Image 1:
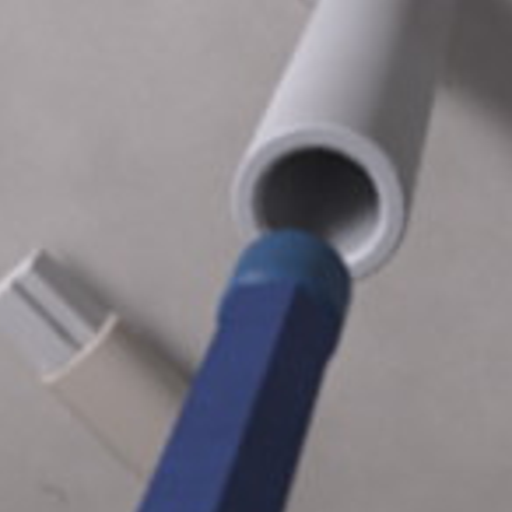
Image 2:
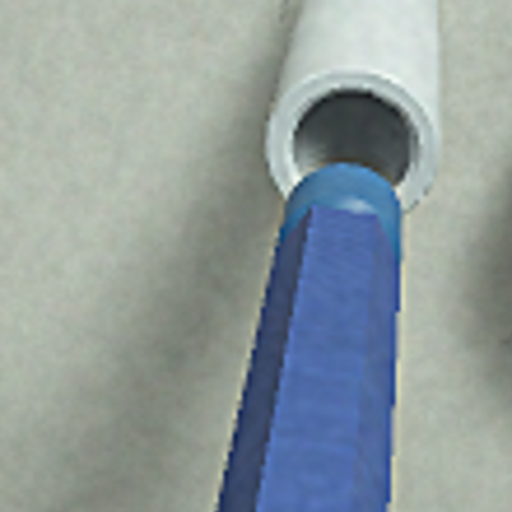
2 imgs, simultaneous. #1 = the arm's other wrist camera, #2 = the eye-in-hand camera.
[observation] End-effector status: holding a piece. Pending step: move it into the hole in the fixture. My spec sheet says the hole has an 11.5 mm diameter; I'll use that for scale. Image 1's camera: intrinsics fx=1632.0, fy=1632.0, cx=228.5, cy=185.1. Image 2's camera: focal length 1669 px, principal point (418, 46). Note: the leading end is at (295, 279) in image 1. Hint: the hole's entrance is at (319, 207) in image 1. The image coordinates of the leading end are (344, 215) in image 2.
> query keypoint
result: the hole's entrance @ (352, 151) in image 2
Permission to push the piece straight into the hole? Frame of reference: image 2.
Yes. It's lined up and straight, so push it straight in.
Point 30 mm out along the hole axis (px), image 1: (265, 363)
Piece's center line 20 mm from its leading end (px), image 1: (251, 398)
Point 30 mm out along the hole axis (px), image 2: (334, 290)
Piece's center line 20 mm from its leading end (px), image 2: (329, 319)
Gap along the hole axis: 15.3 mm
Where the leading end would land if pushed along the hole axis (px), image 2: (352, 151)
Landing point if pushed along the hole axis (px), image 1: (319, 207)

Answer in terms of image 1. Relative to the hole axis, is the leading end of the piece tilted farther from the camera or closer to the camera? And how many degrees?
0.3° closer
